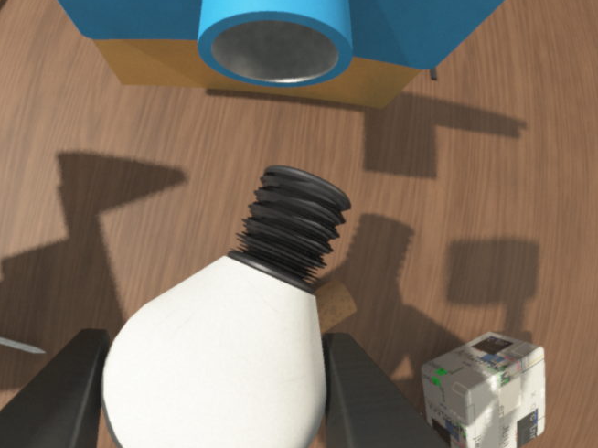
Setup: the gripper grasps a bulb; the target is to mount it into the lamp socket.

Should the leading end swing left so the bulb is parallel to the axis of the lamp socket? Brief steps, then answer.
Leading end at (308, 185)
50 mm back along its center line: (230, 358)
If it were straight, that would be at (287, 371)
The difference has a component of 58.6 px left
At about 3.75 px/mm, that's 58.6 / 3.75 = 15.6 mm
Its back end leans asin(15.6 / 50) = 18° that way, so its leading end points right
Answer: Yes

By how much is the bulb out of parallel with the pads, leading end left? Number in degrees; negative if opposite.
-24

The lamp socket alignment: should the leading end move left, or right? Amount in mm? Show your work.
Leading end at (308, 185), lamp socket at (274, 55)
Gap along the axis ≈ 23.0 mm
Pushed straight in, it lands at (311, 105)
Its miss has a component of 37.3 px right
Scale that way ≈ 4.03 px/mm
Offset = 37.3 / 4.03 = 9.3 mm
Answer: Left, 9.3 mm

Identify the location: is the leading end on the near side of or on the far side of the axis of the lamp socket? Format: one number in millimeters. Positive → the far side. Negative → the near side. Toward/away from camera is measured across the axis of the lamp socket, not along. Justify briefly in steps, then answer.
Leading end at (308, 185), lamp socket at (274, 55)
Gap along the axis ≈ 23.0 mm
Pushed straight in, it lands at (311, 105)
Its miss has a component of 47.3 px to the far side
Scale that way ≈ 1.71 px/mm
Offset = 47.3 / 1.71 = 27.7 mm
Answer: 27.7
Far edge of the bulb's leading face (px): (305, 195)
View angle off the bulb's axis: 75°
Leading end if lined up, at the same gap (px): (269, 157)
